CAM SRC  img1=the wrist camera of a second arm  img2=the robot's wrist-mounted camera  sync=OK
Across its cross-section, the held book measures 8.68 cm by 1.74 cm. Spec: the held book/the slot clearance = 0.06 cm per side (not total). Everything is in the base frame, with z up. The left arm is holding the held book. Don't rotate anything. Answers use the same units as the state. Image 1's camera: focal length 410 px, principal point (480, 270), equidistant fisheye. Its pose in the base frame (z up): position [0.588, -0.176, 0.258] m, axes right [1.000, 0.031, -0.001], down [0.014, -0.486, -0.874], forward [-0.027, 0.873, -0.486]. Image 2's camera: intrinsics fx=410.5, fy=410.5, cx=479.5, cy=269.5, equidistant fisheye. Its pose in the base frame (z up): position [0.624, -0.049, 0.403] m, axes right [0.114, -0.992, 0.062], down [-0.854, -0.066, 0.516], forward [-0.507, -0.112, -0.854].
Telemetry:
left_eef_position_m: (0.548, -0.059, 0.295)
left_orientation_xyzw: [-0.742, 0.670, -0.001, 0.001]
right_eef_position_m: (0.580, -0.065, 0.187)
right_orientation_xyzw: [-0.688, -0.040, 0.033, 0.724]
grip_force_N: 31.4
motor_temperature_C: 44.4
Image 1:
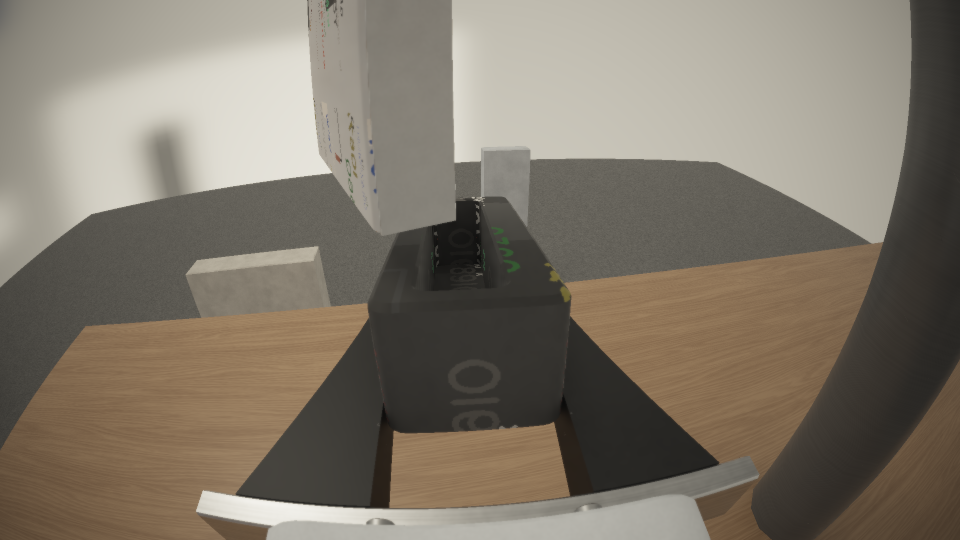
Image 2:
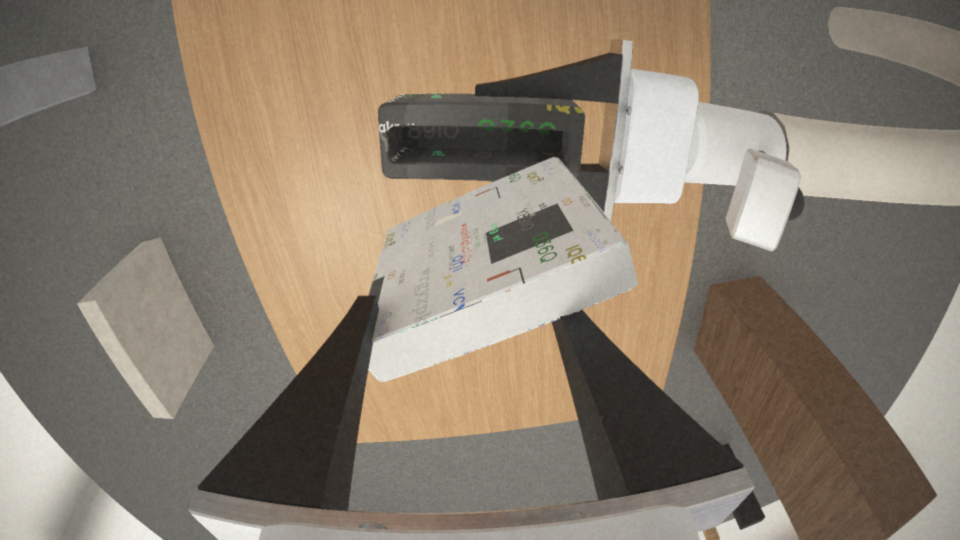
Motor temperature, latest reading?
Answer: 44.4 C

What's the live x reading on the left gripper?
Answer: 0.548

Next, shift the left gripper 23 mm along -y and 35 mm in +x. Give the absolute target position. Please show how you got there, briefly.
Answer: Now at (0.548, -0.059, 0.295)
Move by (0.035, -0.023, 0.000)
x: 0.548 + 0.035 = 0.583
y: -0.059 - 0.023 = -0.082
z: 0.295 + 0.000 = 0.295
=> (0.583, -0.082, 0.295)
